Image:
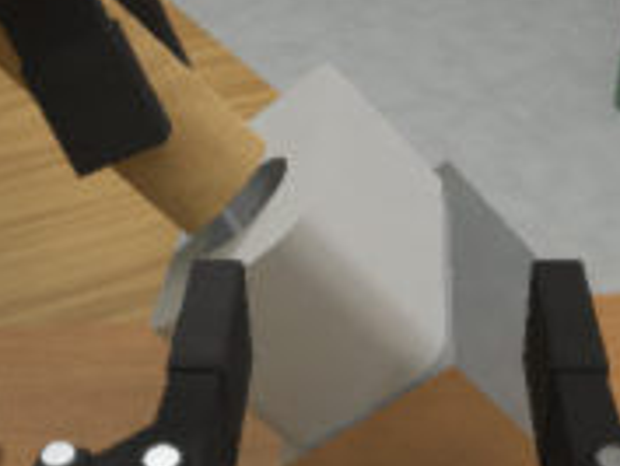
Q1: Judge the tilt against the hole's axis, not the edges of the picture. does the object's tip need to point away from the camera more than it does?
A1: yes

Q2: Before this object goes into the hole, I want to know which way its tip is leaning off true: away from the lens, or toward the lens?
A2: Toward the lens
